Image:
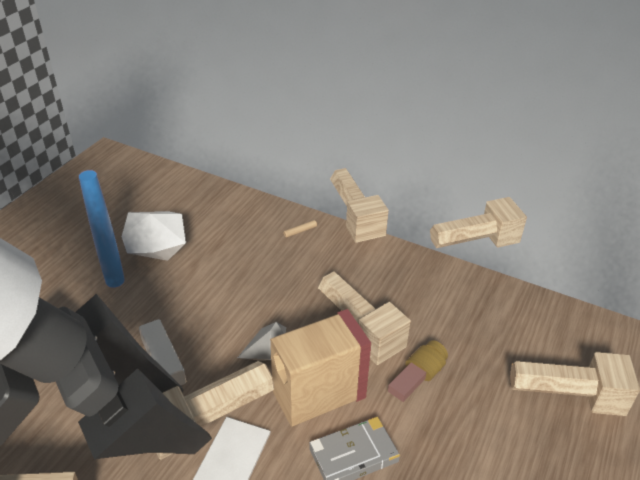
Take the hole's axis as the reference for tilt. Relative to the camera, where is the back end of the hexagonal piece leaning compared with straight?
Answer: Toward the camera

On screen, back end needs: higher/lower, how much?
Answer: Higher, 5°

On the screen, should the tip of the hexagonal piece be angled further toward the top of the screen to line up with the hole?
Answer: No
